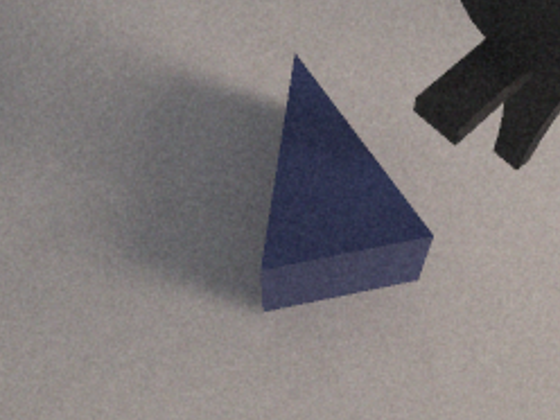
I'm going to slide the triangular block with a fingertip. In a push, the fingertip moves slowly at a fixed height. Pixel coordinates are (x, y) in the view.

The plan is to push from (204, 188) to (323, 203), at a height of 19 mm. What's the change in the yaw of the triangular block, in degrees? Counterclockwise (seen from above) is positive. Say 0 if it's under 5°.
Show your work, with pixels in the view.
In the view, it goes mostly right.
The center of mass is at (326, 204).
The push's line passes through the center of mass.
Pushing right, through the center of mass, slides it with almost no turn.
Answer: 0
